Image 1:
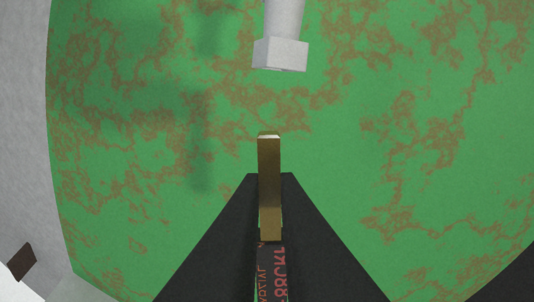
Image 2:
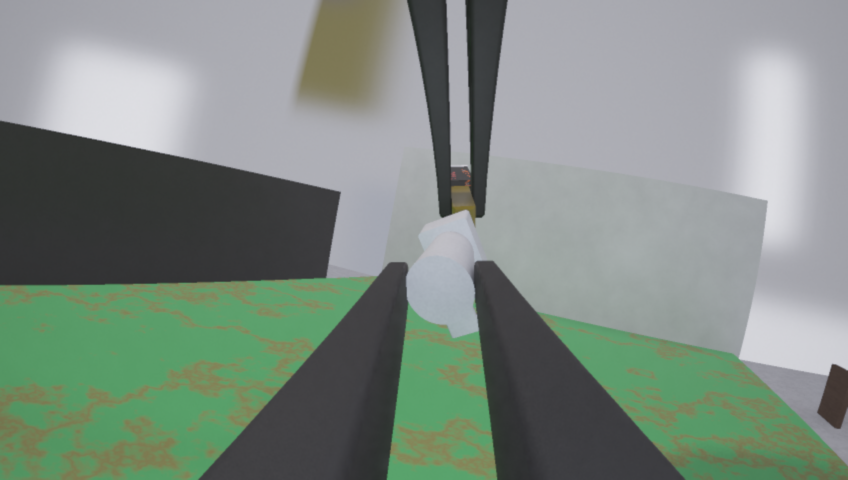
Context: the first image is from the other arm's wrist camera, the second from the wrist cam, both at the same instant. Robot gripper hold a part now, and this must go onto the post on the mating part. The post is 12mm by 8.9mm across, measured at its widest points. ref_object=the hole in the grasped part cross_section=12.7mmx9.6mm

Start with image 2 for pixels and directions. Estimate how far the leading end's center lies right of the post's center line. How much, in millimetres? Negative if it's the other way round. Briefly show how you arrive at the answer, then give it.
Leading end at [455, 243], post at [464, 221]
Gap along the axis ≈ 25.2 mm
Pushed straight on, it lands at [453, 224]
Its miss has a component of 10.5 px left
Scale that way ≈ 2.55 px/mm
Offset = 10.5 / 2.55 = 4.1 mm
So: -4.1

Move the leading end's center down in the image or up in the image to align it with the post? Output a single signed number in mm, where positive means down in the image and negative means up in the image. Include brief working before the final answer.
Leading end at [455, 243], post at [464, 221]
Gap along the axis ≈ 25.2 mm
Pushed straight on, it lands at [453, 224]
Its miss has a component of 2.5 px down in the image
Scale that way ≈ 2.47 px/mm
Offset = 2.5 / 2.47 = 1.0 mm
So: -1.0

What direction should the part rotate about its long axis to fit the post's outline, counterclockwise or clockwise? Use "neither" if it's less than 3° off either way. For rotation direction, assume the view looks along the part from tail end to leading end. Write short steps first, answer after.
Across its leading end, its midline runs from [433, 250] to [478, 235]
Matched to the post, that would run from [432, 242] to [479, 243]
So it's rolled about 21° counterclockwise
So: Clockwise

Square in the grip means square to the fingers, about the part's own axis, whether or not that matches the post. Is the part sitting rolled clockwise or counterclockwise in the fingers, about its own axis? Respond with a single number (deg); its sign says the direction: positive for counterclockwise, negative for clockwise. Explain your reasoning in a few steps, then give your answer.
Across its leading end, its midline runs from [433, 250] to [478, 235]
Square in the fingers, that would run from [432, 242] to [479, 243]
So it's rolled about 21° counterclockwise
So: 21

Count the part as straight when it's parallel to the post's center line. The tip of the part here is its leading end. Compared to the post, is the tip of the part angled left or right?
Right.

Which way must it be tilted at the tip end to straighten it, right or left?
left

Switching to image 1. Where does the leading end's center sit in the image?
[277, 69]

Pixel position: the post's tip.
[268, 132]

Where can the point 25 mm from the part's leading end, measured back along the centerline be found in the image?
[284, 9]

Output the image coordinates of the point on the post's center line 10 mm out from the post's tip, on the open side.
[267, 108]

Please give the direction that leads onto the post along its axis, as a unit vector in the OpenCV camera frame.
[0.02, 0.97, 0.23]

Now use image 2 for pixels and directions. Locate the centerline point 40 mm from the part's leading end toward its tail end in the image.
[440, 289]

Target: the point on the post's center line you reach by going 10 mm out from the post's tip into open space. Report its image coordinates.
[465, 228]

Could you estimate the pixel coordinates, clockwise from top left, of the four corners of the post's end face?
[455, 209], [472, 209], [472, 233], [455, 234]

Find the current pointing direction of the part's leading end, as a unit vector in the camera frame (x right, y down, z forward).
[0.16, -0.29, 0.94]

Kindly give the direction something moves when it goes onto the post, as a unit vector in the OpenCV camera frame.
[0.03, -0.29, 0.96]

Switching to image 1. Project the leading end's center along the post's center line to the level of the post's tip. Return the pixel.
[278, 132]

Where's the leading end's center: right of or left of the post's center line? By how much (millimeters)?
Right, 4.1 mm

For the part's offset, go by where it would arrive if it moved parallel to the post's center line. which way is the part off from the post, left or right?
right
